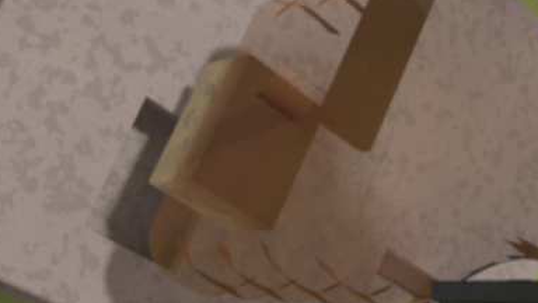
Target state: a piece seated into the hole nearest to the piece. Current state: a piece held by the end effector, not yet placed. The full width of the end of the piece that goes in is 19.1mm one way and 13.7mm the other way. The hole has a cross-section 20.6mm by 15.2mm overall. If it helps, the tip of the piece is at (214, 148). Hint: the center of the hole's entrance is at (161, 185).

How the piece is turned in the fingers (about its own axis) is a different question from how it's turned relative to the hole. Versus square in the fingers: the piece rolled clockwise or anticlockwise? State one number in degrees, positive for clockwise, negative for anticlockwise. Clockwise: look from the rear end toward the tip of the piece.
27
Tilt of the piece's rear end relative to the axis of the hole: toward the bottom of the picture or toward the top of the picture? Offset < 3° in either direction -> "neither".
neither
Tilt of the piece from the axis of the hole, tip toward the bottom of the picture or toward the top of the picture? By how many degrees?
1° down
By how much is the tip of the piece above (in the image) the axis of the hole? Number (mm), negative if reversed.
5
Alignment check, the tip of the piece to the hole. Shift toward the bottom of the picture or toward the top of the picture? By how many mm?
5 mm down
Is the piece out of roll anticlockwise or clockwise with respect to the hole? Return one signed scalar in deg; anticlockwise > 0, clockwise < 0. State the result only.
-2
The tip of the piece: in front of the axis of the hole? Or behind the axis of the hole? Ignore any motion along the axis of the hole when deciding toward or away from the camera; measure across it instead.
Behind
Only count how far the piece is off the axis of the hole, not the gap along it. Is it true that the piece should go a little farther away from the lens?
No
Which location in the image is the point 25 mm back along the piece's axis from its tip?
(319, 137)
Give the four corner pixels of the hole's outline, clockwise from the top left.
(146, 95), (230, 149), (175, 273), (83, 226)
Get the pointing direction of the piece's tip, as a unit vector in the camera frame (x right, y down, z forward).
[-0.71, -0.02, 0.71]
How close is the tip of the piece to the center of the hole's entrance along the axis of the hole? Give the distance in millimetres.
6 mm
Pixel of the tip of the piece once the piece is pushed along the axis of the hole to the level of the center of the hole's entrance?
(192, 150)
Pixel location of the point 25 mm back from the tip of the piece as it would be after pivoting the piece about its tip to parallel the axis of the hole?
(319, 138)
